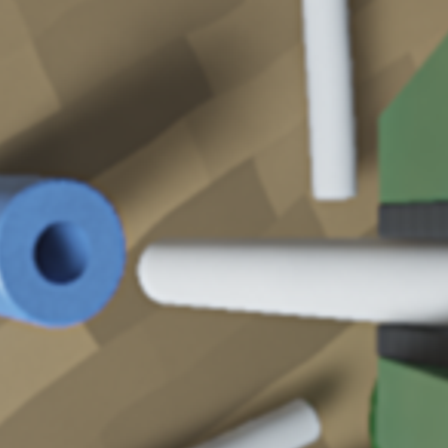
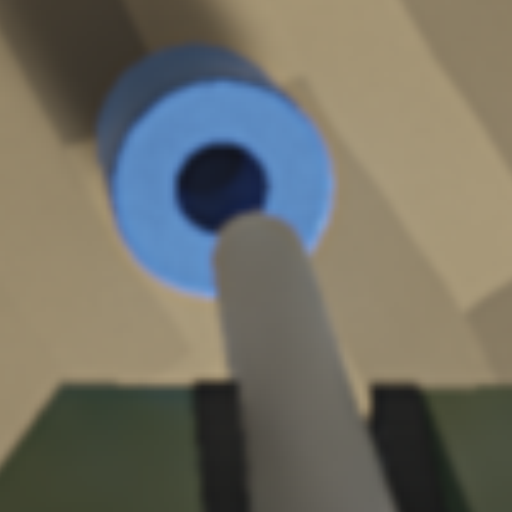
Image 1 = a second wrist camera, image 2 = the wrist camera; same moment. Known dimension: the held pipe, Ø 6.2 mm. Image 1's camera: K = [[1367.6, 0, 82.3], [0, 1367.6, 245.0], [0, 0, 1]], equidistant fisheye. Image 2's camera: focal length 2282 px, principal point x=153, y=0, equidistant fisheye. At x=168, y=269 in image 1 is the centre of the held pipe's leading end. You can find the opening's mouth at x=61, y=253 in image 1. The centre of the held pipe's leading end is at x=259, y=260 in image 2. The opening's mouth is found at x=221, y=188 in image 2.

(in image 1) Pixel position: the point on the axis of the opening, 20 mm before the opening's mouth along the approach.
x=152, y=266

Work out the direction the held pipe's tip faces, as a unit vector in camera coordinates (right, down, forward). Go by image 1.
[-0.42, 0.00, 0.91]

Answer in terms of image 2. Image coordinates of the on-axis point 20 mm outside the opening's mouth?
x=252, y=241

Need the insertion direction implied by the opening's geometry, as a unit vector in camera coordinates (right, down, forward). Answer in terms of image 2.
[-0.07, -0.09, 0.99]

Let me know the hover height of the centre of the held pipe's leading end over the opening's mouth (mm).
23.9

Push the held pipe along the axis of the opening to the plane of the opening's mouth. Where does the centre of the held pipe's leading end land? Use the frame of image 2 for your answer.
x=221, y=194

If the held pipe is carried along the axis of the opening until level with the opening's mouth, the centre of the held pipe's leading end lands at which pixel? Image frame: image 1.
x=58, y=253

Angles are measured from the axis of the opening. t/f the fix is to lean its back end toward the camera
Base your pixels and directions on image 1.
false

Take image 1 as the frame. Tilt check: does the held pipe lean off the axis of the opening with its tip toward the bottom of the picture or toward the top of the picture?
Down
